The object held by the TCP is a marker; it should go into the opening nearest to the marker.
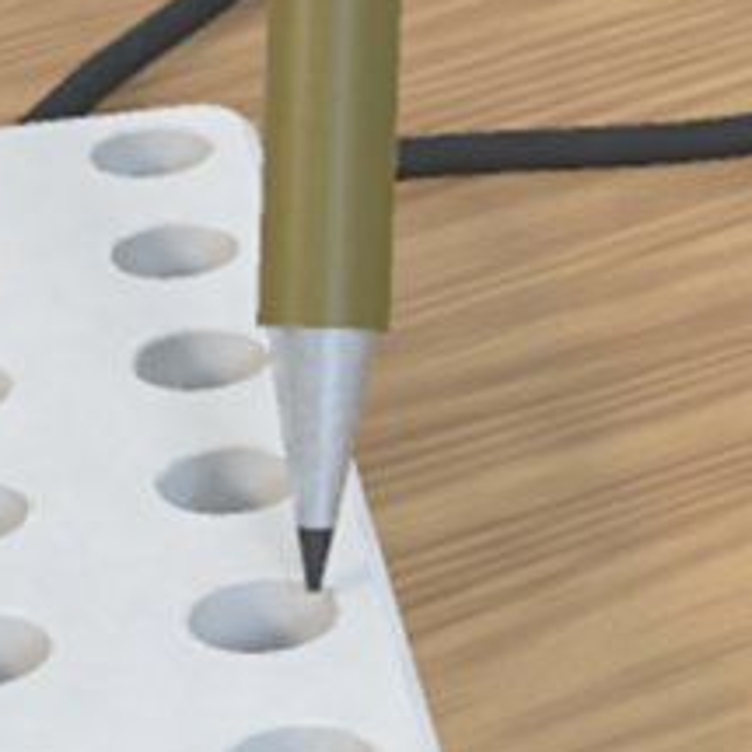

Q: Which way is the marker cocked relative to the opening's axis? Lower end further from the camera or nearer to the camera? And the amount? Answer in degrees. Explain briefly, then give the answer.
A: If it were straight, the marker would be seen about 60° from end-on
It's seen about 87° from end-on
Its top leans 87 - 60 = 27° further from the camera, so its lower end points nearer to the camera
Answer: 27° nearer
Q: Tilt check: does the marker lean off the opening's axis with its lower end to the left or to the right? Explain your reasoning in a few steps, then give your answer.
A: Lower end at [313, 592]
30 mm back along its center line: [324, 272]
If it were straight, that would be at [290, 305]
The difference has a component of 38.0 px to the right
At about 10.88 px/mm, that's 38.0 / 10.88 = 3.5 mm
Its top leans asin(3.5 / 30) = 7° that way, so its lower end points to the left
Answer: left
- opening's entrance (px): [262, 612]
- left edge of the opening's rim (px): [187, 618]
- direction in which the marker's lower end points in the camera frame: [-0.04, 1.00, 0.00]
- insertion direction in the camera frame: [0.08, 0.89, 0.45]
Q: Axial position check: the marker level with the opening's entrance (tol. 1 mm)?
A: yes
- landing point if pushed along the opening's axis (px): [313, 597]
